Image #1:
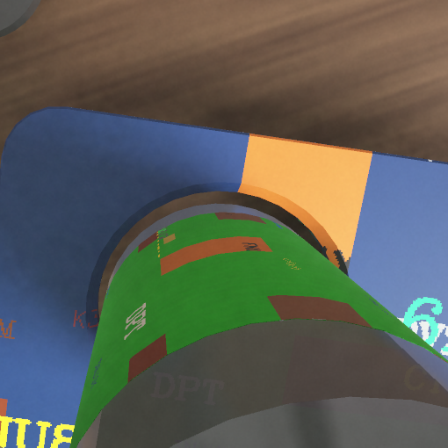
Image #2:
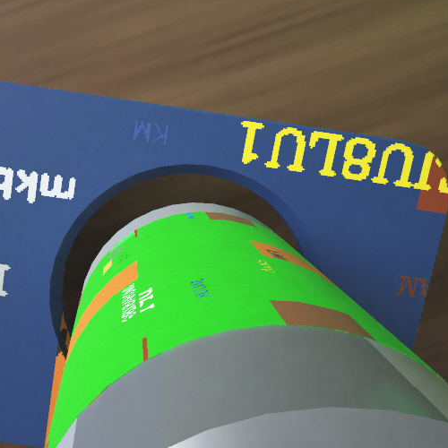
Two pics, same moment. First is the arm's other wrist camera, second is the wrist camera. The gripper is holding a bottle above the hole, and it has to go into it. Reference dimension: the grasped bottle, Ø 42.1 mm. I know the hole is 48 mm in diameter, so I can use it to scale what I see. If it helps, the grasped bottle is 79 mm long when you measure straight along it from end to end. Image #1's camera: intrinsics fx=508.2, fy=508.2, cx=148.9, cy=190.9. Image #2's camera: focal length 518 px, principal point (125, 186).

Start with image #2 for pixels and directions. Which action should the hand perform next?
It's lined up and straight, so push it straight in.
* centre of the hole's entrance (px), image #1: (219, 314)
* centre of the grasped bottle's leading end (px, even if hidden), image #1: (215, 309)
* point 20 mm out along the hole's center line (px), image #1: (237, 364)
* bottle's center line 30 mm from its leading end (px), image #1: (243, 397)
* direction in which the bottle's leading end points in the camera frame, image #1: [0.00, -0.16, 0.99]
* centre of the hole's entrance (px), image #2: (186, 299)
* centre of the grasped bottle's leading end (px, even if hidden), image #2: (192, 310)
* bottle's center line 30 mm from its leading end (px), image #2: (221, 401)
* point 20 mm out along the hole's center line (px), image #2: (200, 350)
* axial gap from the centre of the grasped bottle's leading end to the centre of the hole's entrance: 0.1 cm
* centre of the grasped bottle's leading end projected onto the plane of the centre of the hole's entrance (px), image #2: (191, 307)
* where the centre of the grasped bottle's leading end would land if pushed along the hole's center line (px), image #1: (214, 307)
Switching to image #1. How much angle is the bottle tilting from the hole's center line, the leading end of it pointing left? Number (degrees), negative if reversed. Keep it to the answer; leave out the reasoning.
0
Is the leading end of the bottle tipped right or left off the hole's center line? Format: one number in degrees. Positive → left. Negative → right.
0
